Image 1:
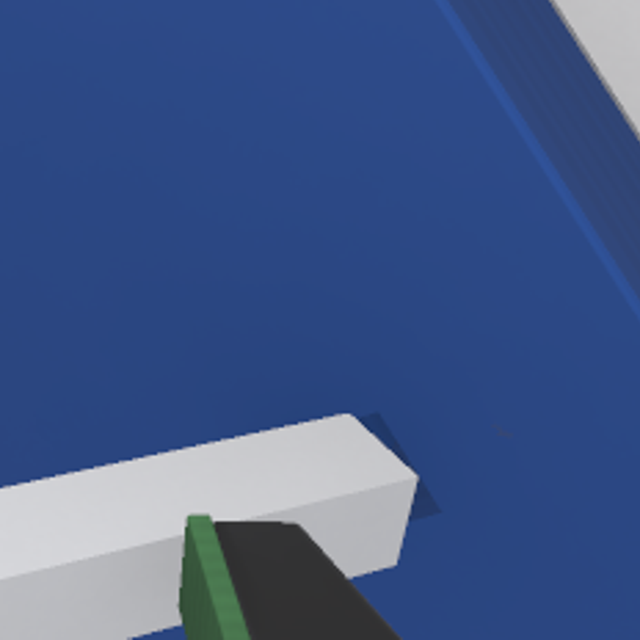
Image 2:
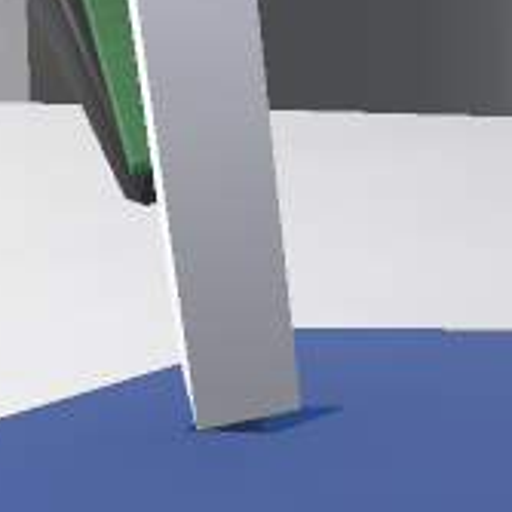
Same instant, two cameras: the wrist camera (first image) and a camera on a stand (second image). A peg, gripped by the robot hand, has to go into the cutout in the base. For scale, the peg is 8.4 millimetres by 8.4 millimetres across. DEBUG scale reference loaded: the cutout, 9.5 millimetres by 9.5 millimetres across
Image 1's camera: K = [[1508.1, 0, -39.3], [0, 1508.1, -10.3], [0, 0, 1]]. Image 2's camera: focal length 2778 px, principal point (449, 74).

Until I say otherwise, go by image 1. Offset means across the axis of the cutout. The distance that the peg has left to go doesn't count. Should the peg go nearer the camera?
No

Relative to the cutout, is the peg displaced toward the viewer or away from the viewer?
Toward the viewer

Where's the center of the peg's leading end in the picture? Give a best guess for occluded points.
(374, 487)

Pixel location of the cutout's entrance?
(361, 476)

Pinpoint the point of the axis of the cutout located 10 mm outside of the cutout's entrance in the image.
(322, 549)

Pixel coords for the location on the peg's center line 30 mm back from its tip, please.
(46, 567)

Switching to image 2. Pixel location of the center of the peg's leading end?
(240, 386)

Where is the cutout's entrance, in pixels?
(266, 418)

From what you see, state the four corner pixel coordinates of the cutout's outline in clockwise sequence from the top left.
(182, 429), (260, 404), (349, 407), (273, 433)

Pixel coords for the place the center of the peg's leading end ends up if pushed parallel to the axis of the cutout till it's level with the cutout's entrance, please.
(243, 417)

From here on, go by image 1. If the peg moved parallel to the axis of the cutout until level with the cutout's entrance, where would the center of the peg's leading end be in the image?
(384, 468)
